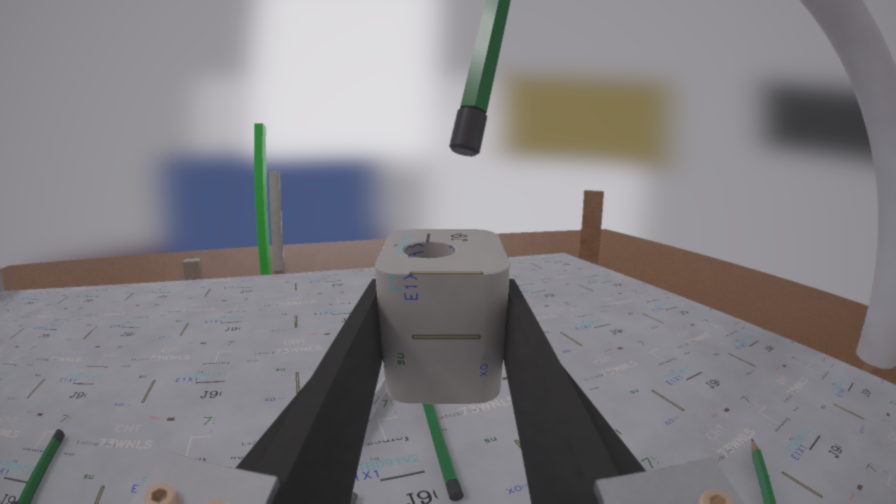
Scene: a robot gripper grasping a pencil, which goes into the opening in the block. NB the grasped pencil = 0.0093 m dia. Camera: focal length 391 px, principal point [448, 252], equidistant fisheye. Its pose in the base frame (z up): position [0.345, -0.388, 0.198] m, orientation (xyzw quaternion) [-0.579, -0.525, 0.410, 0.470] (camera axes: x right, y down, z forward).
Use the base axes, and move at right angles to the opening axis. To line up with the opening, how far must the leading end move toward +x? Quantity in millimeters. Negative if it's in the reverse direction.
5.8
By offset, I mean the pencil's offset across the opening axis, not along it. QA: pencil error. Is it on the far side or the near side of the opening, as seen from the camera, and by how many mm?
Far side, 7.0 mm
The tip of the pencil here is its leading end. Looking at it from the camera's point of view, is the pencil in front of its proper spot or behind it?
behind
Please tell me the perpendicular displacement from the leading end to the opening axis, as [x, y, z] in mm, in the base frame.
[5.8, -10.6, -1.0]
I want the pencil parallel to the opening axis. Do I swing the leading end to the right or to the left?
Right
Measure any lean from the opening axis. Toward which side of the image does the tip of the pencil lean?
Left
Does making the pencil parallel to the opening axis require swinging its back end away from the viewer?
No
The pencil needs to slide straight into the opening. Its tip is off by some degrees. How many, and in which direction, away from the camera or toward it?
20 degrees, toward the camera.
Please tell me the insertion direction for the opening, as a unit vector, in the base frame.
[-0.11, 0.03, -0.99]
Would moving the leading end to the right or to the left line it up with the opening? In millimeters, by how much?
9.9 mm left
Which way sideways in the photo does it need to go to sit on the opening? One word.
left
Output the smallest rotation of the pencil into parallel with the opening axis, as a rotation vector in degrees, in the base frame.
[15, 19, -1]
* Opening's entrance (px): [429, 248]
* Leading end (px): [463, 152]
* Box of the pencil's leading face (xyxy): [451, 148, 476, 156]
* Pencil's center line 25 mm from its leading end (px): [480, 78]
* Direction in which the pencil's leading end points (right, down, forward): [-0.22, 0.98, -0.02]
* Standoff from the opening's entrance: 27.2 mm
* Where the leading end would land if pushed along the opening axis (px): [462, 241]
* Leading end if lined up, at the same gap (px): [428, 154]
